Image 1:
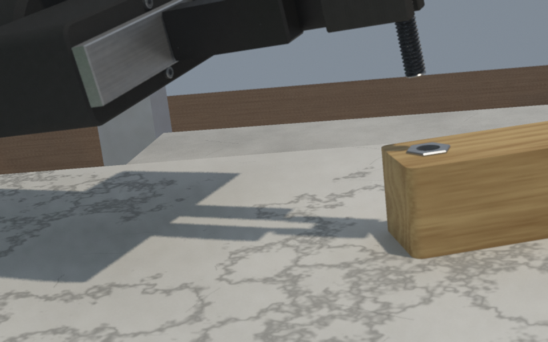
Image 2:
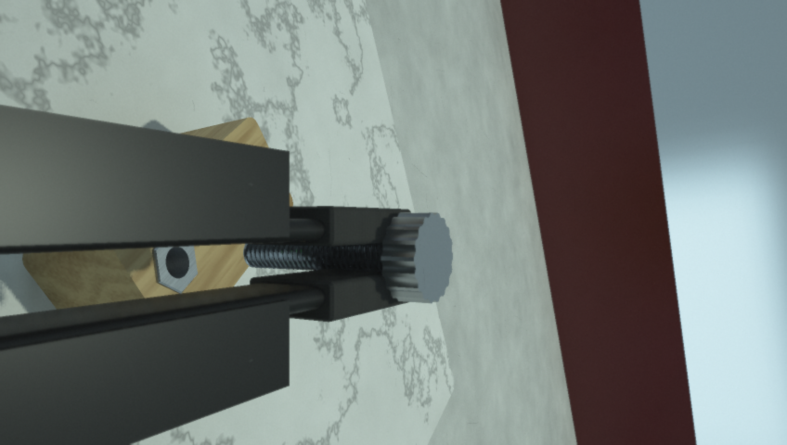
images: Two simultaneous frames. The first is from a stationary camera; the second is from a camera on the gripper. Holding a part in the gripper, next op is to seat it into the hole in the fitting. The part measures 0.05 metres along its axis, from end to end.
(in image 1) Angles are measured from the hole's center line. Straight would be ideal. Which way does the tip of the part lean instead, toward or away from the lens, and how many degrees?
Away from the lens, 5°
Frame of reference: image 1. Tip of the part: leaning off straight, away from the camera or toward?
Away
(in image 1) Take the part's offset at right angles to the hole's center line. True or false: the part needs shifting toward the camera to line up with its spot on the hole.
True
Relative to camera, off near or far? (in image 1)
Far
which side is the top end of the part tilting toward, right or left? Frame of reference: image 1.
left
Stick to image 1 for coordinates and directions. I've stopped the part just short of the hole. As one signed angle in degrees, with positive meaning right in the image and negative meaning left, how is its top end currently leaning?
-7°
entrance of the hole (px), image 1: [428, 147]
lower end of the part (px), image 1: [415, 74]
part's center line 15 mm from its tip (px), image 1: [407, 34]
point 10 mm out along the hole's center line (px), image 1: [426, 121]
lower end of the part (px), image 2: [253, 252]
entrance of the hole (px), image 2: [177, 262]
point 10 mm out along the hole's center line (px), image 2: [206, 259]
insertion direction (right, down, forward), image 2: [-0.91, 0.12, 0.40]
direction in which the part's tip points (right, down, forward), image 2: [-0.87, 0.00, 0.49]
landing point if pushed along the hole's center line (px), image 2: [170, 262]
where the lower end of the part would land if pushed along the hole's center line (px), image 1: [420, 147]
